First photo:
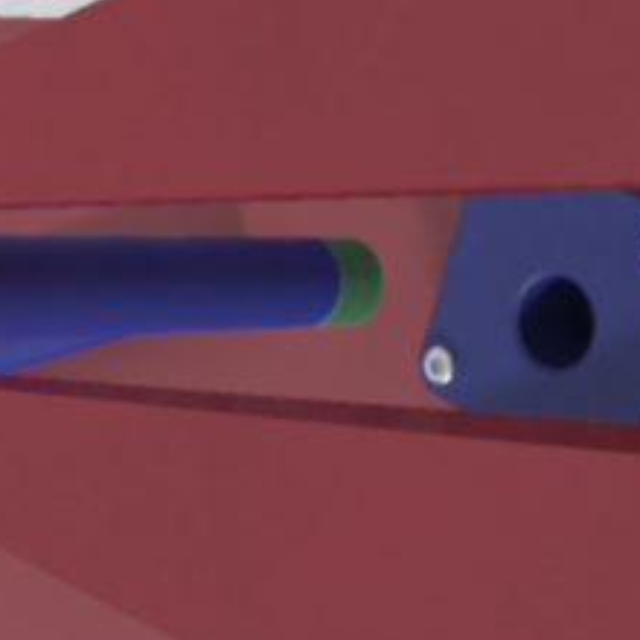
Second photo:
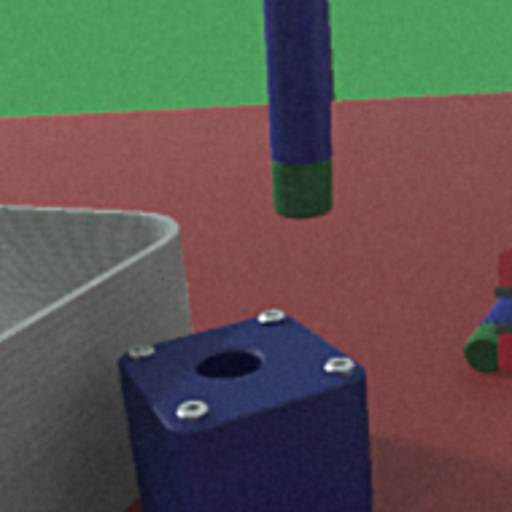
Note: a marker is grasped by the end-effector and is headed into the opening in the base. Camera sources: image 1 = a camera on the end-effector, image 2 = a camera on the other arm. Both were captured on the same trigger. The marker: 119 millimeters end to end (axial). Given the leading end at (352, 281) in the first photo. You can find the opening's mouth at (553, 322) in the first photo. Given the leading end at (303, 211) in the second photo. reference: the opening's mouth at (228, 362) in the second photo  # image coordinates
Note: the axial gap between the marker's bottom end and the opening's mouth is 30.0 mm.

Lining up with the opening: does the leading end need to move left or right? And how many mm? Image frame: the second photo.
Left, 19 mm

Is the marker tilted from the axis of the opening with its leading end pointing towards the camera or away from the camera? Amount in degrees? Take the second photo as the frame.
Away, 1.8°

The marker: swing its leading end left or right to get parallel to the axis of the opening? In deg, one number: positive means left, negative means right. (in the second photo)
-2.1

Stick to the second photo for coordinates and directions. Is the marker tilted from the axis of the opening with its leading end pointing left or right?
Left

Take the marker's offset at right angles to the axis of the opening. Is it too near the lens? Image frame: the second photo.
No

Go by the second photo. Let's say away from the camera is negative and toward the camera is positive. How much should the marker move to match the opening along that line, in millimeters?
+8 mm

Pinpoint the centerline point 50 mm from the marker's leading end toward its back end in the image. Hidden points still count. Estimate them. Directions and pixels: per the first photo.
(130, 285)

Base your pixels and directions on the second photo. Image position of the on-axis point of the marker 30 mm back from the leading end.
(298, 67)

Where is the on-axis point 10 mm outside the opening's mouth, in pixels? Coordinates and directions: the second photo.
(224, 319)

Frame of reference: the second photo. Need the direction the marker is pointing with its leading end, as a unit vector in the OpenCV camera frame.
[0.03, 0.92, 0.39]

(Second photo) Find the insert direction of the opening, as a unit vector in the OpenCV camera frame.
[0.07, 0.93, 0.36]

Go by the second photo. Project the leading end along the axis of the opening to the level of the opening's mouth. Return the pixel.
(313, 339)

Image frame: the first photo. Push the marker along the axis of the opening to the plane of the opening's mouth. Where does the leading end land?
(455, 270)

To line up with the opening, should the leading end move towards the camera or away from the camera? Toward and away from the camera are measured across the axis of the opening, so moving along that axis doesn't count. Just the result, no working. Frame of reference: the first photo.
Towards
